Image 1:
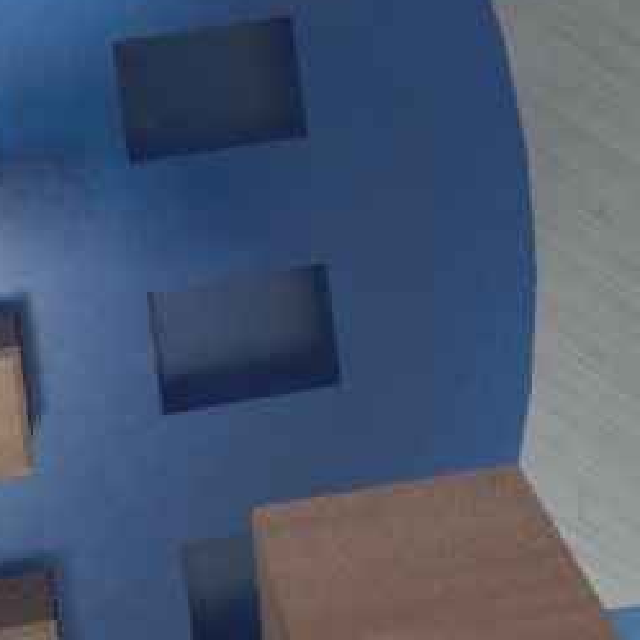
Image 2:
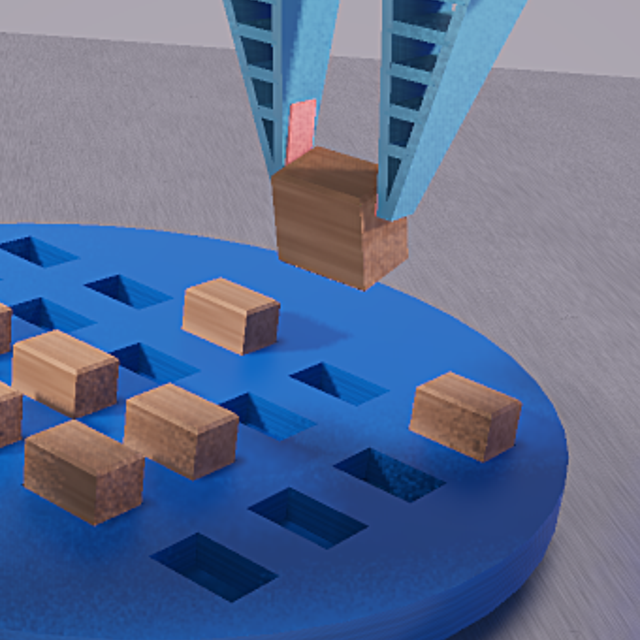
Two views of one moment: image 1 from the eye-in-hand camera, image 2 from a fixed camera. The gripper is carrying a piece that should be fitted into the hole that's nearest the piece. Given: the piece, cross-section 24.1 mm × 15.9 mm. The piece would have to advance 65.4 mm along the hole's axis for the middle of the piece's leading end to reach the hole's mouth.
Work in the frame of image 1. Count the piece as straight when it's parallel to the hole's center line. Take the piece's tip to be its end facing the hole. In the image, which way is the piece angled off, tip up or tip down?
Tip up
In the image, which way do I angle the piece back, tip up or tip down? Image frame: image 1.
Tip down
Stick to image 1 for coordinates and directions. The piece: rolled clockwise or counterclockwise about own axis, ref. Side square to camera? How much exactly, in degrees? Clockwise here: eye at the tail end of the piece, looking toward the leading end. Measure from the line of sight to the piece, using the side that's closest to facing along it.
16 degrees clockwise
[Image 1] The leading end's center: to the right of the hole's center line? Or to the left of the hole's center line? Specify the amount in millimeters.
0.0 mm
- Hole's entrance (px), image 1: [244, 338]
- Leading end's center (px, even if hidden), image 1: [387, 553]
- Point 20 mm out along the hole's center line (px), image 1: [277, 387]
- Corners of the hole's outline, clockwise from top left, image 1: [146, 292], [325, 262], [342, 384], [162, 415]
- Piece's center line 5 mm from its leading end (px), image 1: [404, 593]
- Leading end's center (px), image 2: [343, 262]
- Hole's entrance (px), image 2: [307, 517]
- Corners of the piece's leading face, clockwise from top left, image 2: [285, 262], [323, 235], [402, 262], [364, 291]
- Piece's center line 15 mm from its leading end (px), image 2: [339, 203]
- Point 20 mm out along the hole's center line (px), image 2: [317, 443]
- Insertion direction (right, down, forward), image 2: [-0.11, 0.89, 0.44]
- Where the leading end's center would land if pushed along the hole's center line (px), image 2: [307, 517]
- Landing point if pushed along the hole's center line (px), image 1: [244, 338]
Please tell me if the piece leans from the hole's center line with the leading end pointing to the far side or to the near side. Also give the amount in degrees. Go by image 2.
12 degrees to the far side
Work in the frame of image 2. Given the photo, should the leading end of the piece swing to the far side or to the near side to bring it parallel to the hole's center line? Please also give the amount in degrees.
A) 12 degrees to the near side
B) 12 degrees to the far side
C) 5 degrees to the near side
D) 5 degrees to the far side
A
